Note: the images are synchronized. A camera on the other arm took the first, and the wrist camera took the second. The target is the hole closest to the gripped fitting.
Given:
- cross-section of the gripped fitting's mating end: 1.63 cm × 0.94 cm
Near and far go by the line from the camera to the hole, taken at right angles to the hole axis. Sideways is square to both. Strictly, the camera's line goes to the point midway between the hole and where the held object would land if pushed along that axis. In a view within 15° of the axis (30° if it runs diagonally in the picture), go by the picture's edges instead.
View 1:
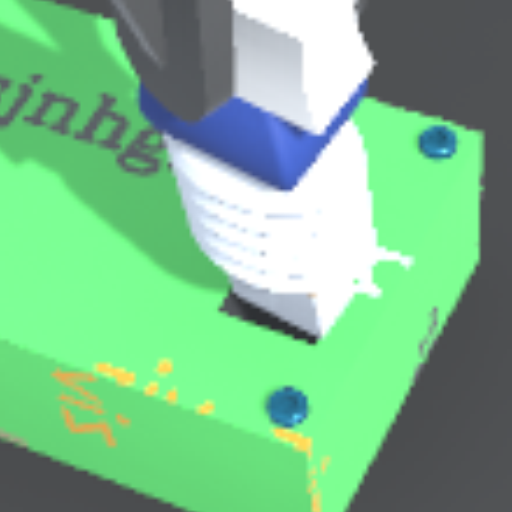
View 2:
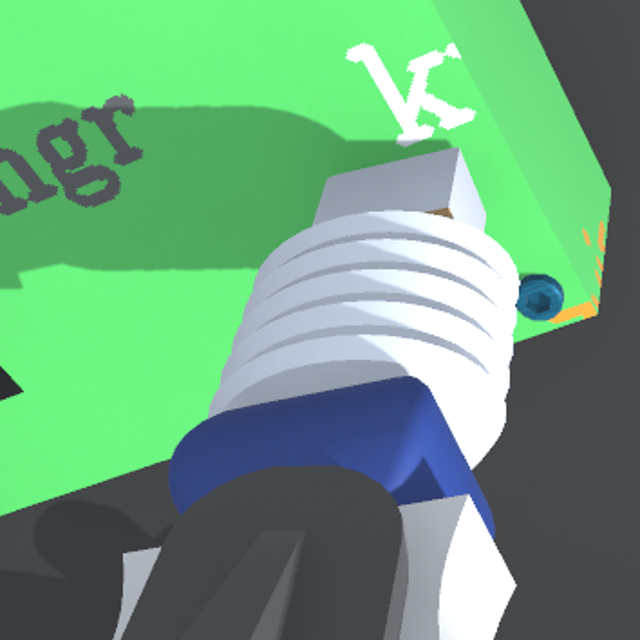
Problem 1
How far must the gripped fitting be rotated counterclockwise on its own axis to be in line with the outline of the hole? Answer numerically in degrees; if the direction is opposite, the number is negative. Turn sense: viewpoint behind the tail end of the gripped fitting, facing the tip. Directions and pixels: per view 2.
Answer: 9
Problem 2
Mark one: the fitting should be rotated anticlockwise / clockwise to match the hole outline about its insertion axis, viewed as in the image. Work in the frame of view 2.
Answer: anticlockwise
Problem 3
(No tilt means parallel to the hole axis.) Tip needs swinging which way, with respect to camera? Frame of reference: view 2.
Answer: Away from the camera.
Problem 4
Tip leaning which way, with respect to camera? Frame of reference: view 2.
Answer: Toward the camera.
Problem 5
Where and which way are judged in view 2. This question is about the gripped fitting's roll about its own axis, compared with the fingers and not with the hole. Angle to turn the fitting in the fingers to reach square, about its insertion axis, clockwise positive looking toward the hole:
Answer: +14°
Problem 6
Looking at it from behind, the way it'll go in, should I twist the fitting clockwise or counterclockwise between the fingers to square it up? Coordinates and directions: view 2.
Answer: clockwise
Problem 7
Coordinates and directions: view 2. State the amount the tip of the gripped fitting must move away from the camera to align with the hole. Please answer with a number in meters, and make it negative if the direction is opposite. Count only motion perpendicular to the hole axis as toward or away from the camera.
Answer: 0.0027
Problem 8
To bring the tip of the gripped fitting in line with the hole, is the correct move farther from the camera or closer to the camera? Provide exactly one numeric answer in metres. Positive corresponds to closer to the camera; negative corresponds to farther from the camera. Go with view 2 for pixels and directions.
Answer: -0.0027
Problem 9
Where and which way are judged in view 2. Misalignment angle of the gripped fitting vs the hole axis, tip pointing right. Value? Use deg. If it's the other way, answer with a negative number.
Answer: -4
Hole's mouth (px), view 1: (279, 304)
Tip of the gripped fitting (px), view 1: (295, 295)
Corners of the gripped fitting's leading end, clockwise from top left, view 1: (270, 252), (353, 295), (321, 339), (237, 295)
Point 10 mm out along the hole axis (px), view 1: (274, 263)
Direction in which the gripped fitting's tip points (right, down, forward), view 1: [0.12, 0.42, 0.90]
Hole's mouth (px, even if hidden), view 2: (406, 209)
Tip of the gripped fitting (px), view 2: (408, 192)
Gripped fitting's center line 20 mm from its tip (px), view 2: (383, 300)
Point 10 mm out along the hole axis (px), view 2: (389, 253)
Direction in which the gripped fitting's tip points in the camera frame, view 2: [0.01, -0.71, 0.71]
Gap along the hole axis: 0.0007 m
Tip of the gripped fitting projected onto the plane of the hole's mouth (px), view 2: (409, 189)
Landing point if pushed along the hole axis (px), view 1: (295, 298)
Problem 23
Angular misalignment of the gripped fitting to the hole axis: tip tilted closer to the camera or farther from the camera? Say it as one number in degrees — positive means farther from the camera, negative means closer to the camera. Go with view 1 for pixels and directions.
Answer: 5
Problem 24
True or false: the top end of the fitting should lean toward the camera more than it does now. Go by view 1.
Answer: False
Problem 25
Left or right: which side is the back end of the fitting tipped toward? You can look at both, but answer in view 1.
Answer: Left
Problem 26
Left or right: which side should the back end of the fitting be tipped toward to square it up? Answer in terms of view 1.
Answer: Right
